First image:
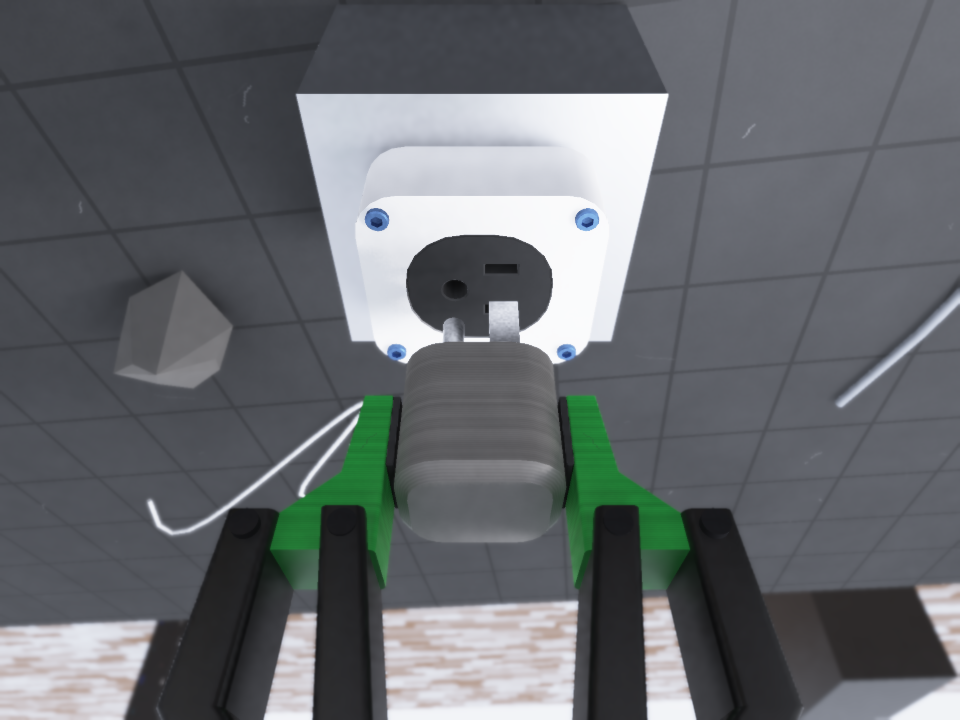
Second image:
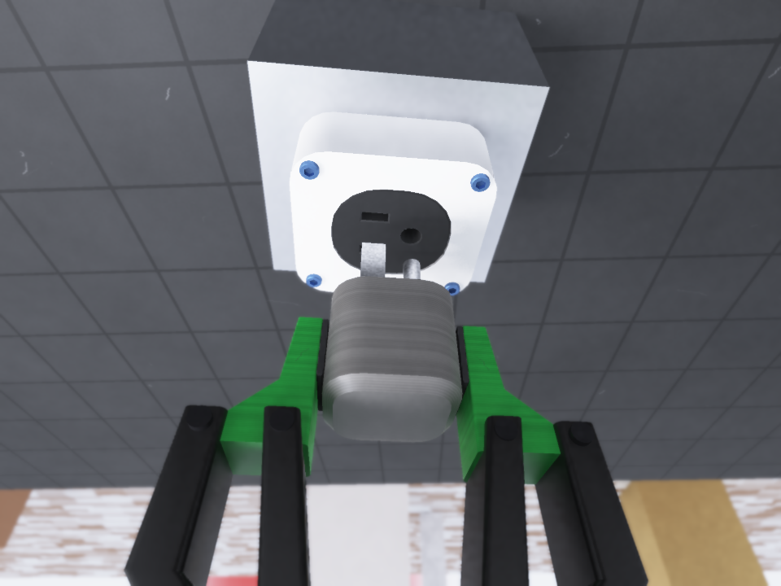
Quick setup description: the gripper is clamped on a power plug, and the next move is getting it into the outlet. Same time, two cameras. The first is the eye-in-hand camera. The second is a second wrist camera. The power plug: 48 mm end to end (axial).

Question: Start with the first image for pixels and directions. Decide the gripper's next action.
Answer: It's lined up and straight, so guide it straight in.
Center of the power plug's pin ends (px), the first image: (479, 323)
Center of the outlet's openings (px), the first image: (479, 290)
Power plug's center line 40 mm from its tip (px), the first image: (480, 476)
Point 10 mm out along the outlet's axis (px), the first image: (479, 319)
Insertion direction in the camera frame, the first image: [0.00, -0.74, 0.67]
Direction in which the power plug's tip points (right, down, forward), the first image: [0.00, -0.74, 0.67]
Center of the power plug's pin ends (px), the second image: (390, 262)
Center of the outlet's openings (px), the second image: (390, 235)
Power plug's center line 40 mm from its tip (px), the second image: (390, 387)
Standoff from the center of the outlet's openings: 11 mm
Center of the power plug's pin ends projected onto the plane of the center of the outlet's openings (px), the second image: (390, 235)
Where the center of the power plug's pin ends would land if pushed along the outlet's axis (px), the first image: (479, 290)
